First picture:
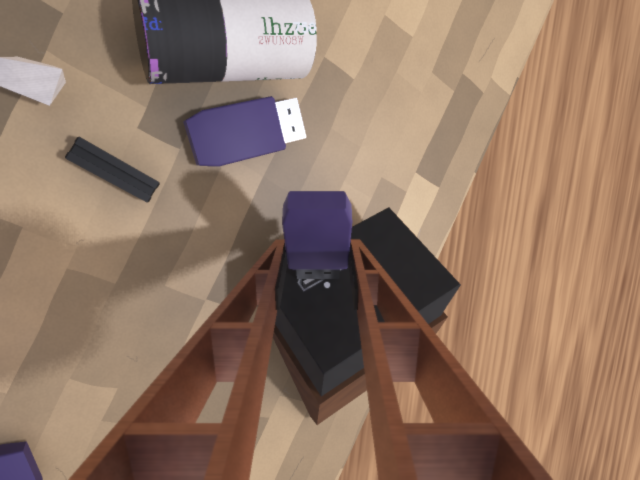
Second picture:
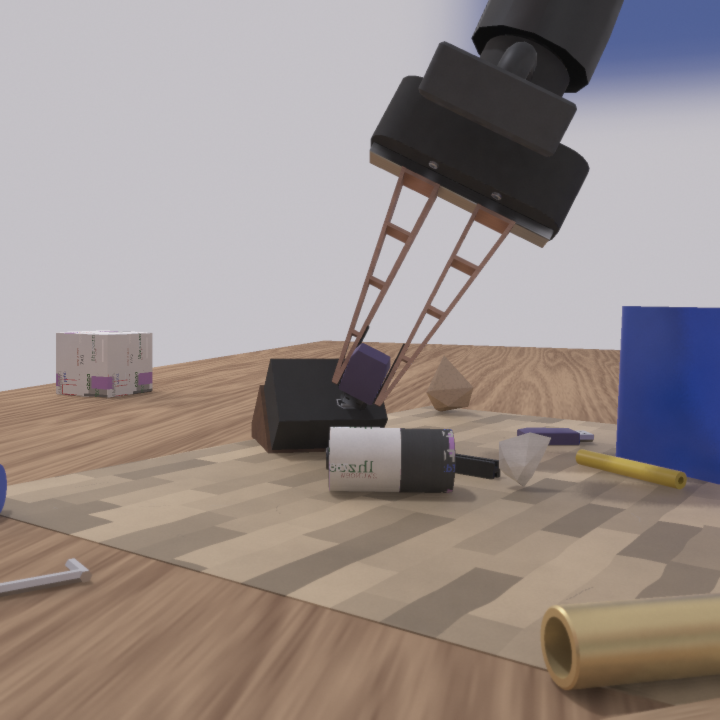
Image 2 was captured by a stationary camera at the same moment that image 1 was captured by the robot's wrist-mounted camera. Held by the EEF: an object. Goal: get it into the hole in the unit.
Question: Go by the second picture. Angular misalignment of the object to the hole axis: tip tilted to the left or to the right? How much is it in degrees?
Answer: Left, 2.1°

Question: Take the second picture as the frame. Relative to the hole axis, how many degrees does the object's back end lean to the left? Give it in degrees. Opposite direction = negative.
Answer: -2.1

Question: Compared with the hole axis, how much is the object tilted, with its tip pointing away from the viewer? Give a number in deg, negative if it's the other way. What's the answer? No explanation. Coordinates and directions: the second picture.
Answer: -1.0

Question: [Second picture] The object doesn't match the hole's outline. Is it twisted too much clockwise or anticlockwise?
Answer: clockwise
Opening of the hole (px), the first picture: [318, 273]
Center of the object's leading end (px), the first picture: [318, 273]
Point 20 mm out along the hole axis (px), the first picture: [320, 241]
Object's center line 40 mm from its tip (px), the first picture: [316, 200]
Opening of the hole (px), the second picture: [352, 403]
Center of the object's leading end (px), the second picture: [352, 403]
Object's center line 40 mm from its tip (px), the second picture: [374, 353]
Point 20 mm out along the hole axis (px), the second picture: [361, 379]
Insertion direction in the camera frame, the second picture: [-0.22, 0.62, 0.76]
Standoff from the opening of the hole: 0 mm
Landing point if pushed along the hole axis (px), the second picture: [352, 403]
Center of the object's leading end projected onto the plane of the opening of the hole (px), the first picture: [318, 273]

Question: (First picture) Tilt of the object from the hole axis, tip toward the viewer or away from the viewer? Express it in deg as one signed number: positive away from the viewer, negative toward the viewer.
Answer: 1.3

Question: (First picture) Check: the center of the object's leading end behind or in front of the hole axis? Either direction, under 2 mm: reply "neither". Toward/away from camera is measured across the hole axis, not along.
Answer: neither

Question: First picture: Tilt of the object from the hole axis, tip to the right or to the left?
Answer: Right

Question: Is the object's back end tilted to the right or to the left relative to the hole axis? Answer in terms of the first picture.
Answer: Left
